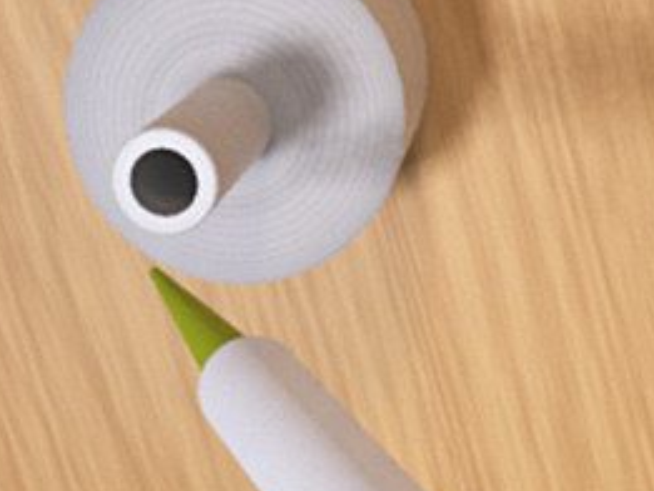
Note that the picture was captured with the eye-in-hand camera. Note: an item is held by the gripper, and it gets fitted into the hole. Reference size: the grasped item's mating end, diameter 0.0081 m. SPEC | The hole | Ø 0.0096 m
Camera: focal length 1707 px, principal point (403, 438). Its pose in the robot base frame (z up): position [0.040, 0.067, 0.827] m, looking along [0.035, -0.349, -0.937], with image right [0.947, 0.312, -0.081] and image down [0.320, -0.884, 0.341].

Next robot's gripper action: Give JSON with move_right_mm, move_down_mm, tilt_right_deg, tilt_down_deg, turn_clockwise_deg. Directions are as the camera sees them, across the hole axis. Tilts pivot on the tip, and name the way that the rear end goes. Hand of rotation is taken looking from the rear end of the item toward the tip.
{"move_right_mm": 1.1, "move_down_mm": -11.7, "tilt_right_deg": -25, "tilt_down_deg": -2, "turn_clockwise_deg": 0}
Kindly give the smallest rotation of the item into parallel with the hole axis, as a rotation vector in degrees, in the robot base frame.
[6, -25, 0]
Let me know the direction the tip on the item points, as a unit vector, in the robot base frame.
[-0.42, -0.10, -0.90]
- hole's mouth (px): (163, 182)
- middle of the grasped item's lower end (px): (155, 272)
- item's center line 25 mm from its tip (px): (201, 327)
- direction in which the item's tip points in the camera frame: [-0.35, -0.35, 0.87]
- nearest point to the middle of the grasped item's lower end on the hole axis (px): (158, 187)
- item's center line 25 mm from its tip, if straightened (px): (110, 323)
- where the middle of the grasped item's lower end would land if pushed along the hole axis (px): (160, 266)
